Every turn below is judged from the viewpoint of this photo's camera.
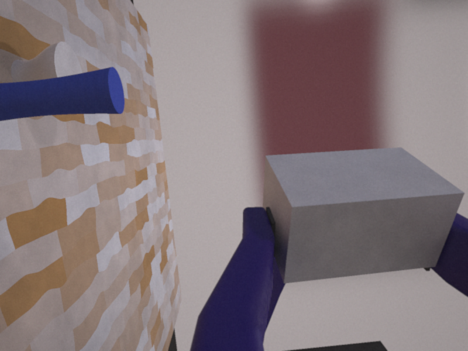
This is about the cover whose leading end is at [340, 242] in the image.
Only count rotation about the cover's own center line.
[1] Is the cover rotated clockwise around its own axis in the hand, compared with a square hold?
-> no
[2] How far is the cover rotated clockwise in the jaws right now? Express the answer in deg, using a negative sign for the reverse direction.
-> -5.2
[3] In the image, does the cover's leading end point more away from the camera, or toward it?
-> away
